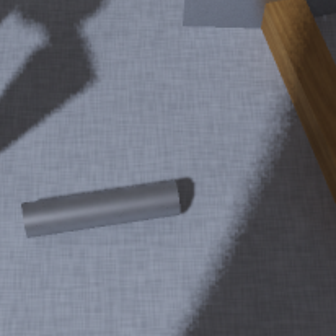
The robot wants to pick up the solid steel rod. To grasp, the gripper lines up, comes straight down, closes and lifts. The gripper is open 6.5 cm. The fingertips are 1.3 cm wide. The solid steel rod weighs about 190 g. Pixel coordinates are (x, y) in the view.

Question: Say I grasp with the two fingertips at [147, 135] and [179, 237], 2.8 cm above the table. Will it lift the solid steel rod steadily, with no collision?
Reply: No.
